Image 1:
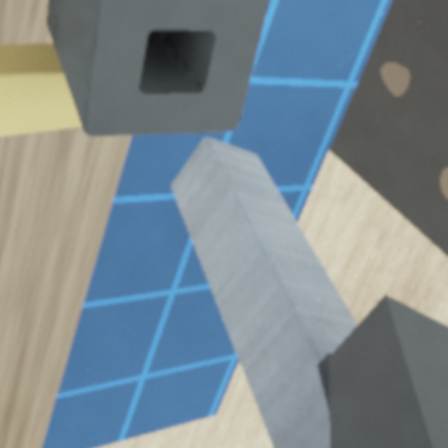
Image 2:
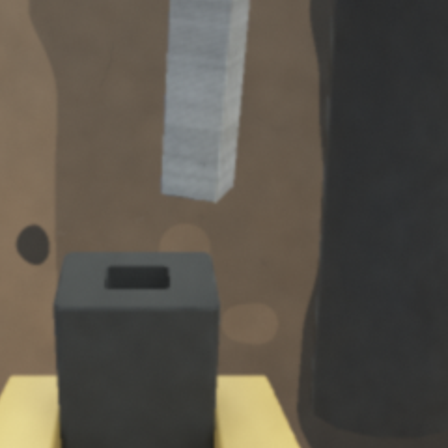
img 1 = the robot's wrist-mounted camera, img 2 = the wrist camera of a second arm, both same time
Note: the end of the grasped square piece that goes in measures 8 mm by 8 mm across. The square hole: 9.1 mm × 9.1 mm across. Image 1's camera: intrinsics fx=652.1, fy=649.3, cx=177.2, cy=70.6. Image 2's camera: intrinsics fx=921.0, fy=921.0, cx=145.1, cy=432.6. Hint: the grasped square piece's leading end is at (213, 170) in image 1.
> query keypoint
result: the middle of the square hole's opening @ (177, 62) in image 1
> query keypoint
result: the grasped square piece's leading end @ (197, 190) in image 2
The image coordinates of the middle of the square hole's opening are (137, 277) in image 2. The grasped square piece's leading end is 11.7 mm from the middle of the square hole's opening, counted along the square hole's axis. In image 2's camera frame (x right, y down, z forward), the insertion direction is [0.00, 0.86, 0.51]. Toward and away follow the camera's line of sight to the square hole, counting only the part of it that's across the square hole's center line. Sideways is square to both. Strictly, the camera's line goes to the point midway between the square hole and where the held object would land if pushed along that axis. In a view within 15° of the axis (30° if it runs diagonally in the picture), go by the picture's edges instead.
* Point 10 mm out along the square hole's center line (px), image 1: (204, 103)
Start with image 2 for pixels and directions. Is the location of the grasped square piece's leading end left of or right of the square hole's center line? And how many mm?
8.2 mm right
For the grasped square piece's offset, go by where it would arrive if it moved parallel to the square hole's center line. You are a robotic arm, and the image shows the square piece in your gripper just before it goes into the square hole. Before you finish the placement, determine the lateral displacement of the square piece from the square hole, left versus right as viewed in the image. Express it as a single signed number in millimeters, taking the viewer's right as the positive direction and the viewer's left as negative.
+8.2 mm
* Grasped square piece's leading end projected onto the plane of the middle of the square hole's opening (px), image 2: (195, 271)
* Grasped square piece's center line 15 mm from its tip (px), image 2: (205, 75)
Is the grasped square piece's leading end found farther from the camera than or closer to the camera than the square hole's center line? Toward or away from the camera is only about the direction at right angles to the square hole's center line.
Farther
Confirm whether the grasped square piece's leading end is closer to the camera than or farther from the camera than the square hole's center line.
Farther
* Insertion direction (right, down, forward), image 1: [-0.31, -0.47, 0.83]
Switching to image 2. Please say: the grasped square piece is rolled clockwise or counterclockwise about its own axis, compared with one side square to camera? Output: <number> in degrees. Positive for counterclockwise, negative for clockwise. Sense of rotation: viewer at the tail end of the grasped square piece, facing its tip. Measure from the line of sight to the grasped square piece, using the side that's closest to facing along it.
-18
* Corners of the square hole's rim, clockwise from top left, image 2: (106, 266), (168, 266), (170, 289), (103, 289)
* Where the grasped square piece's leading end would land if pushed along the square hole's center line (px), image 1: (182, 117)
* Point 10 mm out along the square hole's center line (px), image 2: (136, 207)
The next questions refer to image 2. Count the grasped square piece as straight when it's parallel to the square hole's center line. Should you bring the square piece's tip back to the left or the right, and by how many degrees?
The right, 2°
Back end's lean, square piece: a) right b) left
a
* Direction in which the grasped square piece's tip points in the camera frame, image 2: [-0.04, 0.84, 0.54]
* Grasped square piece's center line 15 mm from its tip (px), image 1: (260, 264)
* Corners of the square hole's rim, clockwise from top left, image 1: (148, 29), (217, 31), (204, 93), (138, 94)
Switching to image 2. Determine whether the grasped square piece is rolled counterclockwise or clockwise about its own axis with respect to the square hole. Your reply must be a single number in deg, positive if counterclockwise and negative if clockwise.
-21
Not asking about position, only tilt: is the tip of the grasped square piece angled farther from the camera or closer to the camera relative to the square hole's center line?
Farther
